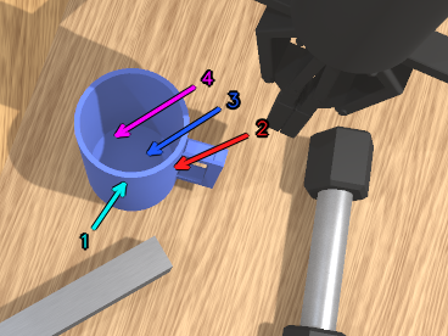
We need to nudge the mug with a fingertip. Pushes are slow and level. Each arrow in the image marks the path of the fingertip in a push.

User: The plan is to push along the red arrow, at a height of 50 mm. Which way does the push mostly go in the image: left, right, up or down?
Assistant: left

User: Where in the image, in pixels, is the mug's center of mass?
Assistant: (140, 152)

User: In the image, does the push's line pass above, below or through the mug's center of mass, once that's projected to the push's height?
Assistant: Below it

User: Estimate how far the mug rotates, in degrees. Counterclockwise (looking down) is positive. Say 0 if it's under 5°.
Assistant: -31
